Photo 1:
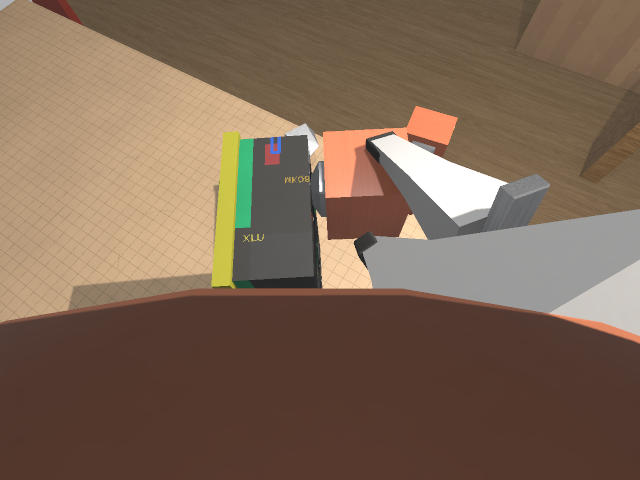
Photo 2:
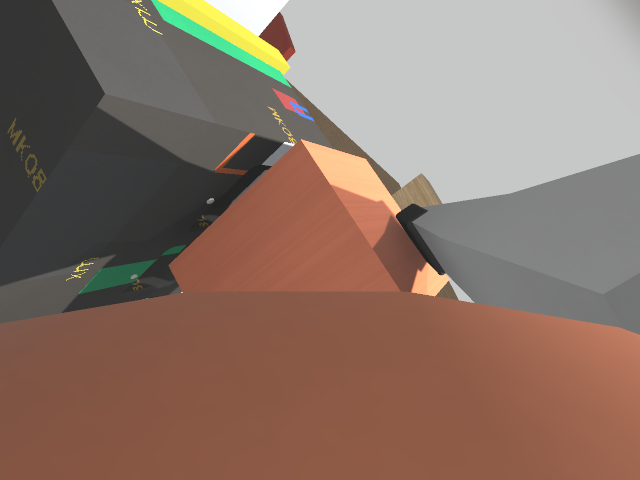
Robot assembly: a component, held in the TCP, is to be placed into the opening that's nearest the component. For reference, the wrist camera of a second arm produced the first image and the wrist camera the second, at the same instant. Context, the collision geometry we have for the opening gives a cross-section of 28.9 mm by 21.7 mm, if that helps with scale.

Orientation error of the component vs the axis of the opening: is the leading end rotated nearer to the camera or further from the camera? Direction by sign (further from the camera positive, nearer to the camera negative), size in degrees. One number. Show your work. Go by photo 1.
If it were straight, the component would be seen about 88° from end-on
It's seen about 88° from end-on
Its rear end leans 88 - 88 = 0°
Final answer: 0
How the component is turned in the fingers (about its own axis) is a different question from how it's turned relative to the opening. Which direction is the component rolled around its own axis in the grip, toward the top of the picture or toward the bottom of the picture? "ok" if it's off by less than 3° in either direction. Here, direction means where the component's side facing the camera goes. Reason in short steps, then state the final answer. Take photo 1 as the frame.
Across its leading end, its midline runs from (311, 182) to (312, 199)
Square in the fingers, that would run from (311, 184) to (311, 197)
So it's rolled about 18° toward the bottom of the picture
Final answer: Down
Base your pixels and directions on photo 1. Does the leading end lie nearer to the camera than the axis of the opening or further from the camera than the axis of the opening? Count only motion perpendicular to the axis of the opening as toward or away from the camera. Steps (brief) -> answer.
Photo 1: leading end at (311, 190), opening at (312, 196)
Photo 2: leading end at (259, 187), opening at (244, 200)
Let g be the gap along the axis, d the offset away from photo 1's camera, and s the offset downward in photo 1
s ≈ -3.4 mm
In photo 1 it looks 0.1 mm out along the axis: 1.0 g + 0.03 d = 0.1
In photo 2 it looks 5.6 mm across the axis (right is positive): -0.46 d - 0.89 s = 5.6
Solving: g = 0.3 mm, d = -5.6 mm
Final answer: Nearer
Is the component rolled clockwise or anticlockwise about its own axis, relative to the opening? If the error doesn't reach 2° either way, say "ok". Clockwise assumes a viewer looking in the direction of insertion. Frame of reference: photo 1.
ok
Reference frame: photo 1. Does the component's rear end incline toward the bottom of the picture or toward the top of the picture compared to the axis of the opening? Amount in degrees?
1° down
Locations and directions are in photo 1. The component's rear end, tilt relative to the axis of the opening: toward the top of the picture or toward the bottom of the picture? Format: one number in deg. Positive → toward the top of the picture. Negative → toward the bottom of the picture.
-1
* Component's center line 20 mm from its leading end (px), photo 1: (347, 189)
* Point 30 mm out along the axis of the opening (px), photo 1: (364, 193)
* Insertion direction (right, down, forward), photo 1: [-1.00, 0.06, 0.02]
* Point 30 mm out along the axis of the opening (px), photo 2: (297, 286)
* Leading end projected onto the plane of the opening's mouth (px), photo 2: (259, 186)
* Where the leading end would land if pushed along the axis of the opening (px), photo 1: (311, 190)
